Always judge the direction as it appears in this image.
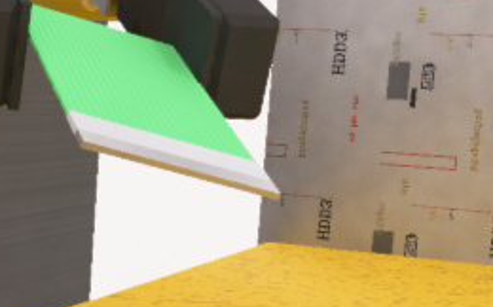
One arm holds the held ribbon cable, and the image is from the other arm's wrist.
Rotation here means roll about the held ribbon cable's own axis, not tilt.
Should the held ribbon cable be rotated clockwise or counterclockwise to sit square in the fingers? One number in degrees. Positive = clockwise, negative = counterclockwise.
-13
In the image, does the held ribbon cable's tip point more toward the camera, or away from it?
Toward
